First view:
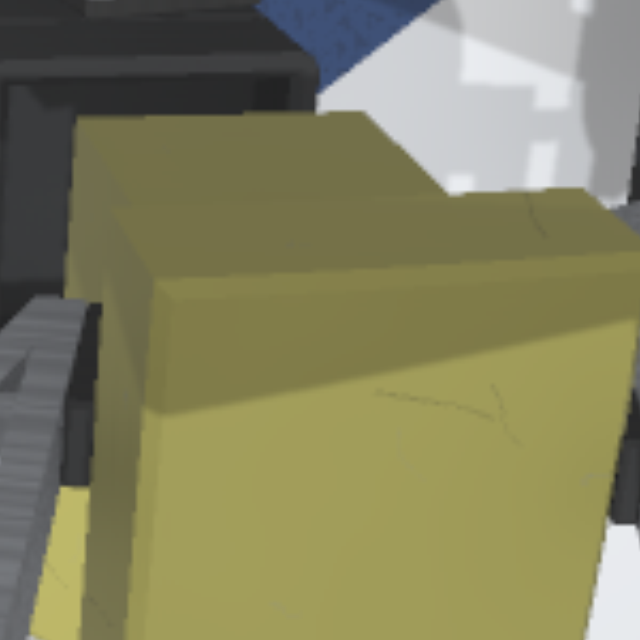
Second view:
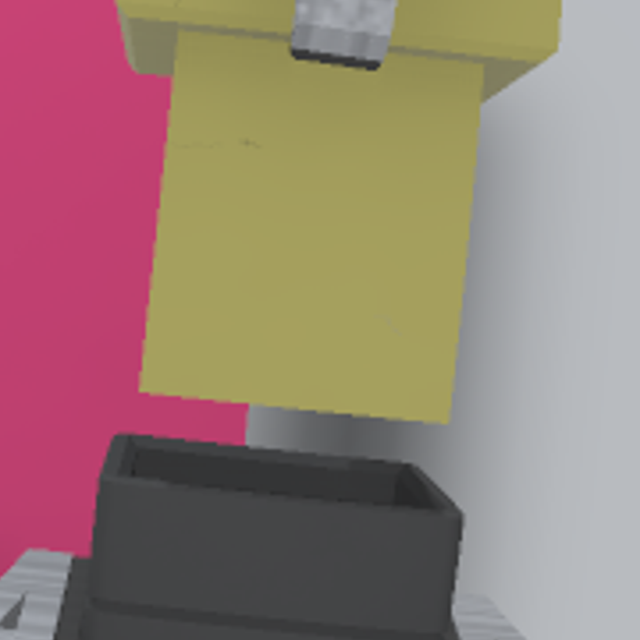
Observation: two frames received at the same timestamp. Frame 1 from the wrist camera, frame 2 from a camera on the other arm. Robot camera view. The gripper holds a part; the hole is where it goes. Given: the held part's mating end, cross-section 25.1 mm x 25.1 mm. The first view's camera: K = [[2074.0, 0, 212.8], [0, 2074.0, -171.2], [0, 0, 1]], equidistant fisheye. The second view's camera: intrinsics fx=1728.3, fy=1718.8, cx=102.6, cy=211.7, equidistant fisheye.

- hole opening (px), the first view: (145, 222)
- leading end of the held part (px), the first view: (210, 252)
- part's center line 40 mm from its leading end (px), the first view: (376, 485)
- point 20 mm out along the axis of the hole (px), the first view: (222, 319)
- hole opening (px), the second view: (275, 469)
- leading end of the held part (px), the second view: (285, 400)
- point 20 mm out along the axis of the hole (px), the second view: (301, 249)
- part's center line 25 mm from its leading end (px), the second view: (314, 117)
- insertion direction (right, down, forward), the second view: [-0.11, 0.99, 0.00]
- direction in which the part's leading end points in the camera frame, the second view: [-0.11, 0.99, -0.05]
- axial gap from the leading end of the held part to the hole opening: 7 mm
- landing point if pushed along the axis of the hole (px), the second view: (275, 475)
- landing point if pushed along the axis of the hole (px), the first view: (185, 221)

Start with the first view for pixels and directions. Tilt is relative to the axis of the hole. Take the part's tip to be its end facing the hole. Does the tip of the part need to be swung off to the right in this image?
No.

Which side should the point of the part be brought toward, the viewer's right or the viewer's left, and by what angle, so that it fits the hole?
The viewer's left, 3°

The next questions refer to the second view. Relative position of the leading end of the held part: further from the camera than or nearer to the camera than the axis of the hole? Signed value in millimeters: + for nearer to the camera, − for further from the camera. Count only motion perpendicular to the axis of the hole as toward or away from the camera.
4

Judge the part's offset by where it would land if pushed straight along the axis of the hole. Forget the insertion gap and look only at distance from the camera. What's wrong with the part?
Too close to the camera.
